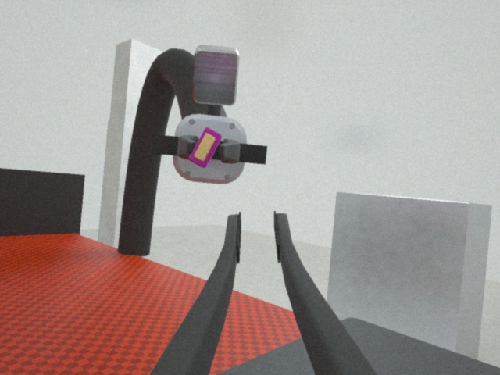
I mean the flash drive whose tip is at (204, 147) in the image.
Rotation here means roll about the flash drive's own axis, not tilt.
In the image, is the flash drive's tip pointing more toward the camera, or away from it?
toward
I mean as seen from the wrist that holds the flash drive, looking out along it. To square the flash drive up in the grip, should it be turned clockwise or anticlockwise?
clockwise
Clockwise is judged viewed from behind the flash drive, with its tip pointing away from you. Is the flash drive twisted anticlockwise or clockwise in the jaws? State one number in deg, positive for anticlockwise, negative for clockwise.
23
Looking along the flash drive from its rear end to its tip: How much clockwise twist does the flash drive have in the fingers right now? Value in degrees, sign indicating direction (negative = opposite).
-23
